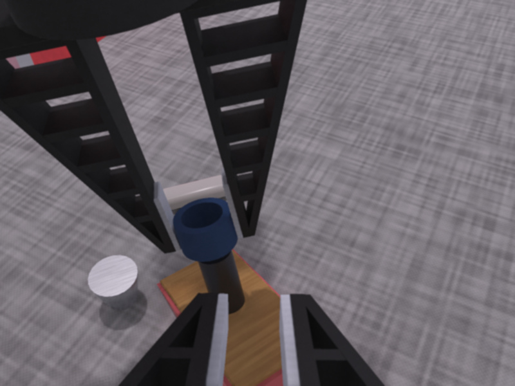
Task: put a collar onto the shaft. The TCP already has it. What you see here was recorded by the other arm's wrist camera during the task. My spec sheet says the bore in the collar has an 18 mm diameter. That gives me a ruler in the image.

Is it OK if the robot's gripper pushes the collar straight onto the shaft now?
Yes. It's lined up and straight, so guide it straight on.

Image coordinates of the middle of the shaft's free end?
[213, 251]

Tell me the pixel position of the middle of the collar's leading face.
[210, 242]

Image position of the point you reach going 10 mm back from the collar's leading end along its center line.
[204, 224]

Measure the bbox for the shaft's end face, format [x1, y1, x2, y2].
[196, 240, 231, 264]

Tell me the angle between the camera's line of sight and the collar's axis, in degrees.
52.4

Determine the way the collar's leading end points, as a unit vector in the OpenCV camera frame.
[0.17, 0.82, 0.55]

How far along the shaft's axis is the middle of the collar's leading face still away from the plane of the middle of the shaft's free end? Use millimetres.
5.7 mm

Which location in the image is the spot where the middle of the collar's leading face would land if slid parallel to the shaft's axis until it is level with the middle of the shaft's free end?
[212, 252]
